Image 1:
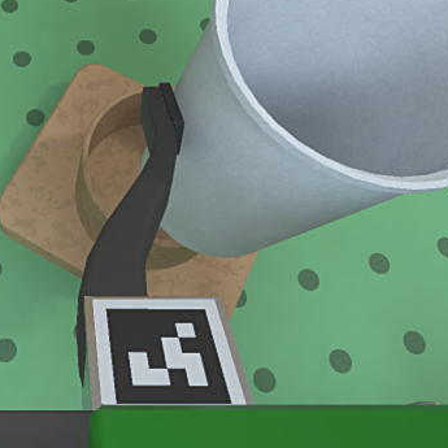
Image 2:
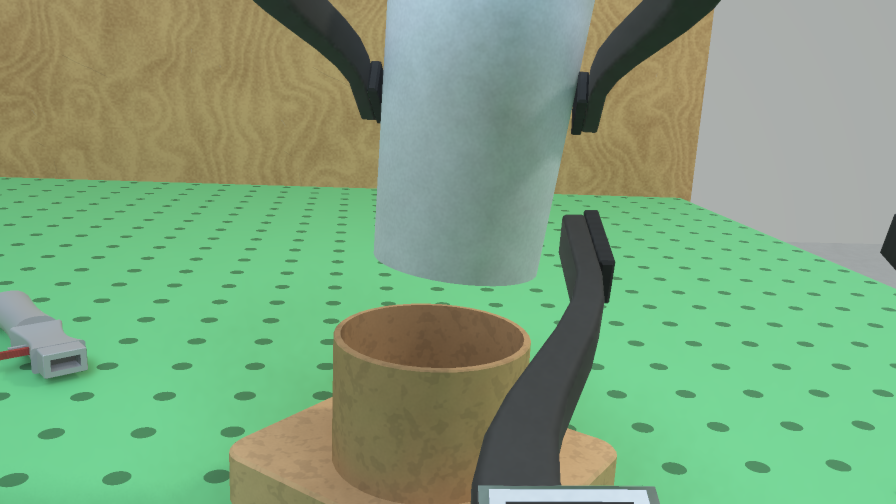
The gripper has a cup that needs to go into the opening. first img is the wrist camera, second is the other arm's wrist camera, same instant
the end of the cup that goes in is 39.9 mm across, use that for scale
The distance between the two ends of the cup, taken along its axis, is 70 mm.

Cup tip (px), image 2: x=455, y=261
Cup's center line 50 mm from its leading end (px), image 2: x=483, y=50
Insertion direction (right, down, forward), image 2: [-0.05, 0.97, 0.23]
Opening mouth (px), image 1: x=167, y=161
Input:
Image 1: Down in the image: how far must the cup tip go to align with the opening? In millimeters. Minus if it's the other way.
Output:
-15
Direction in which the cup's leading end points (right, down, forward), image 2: [-0.13, 0.96, 0.24]
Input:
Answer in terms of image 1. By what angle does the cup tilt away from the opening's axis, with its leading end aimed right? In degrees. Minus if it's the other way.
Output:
-4.4
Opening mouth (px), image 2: x=432, y=332
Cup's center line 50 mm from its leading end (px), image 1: x=309, y=94
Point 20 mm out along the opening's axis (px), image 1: x=181, y=135
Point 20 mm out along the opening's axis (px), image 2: x=435, y=261
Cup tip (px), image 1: x=214, y=181
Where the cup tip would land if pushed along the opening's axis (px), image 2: x=450, y=354
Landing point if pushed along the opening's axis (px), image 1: x=192, y=207
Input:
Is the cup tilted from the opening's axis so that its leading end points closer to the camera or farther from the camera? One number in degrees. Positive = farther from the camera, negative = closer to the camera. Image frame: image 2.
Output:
0.2
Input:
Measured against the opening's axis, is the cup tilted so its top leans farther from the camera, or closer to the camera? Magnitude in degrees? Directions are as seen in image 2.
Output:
Closer, 0.2°
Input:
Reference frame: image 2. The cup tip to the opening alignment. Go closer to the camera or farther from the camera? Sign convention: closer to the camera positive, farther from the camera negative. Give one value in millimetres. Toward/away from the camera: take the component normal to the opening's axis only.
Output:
-15
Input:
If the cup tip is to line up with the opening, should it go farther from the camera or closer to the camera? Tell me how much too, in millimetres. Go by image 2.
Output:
Farther, 15 mm
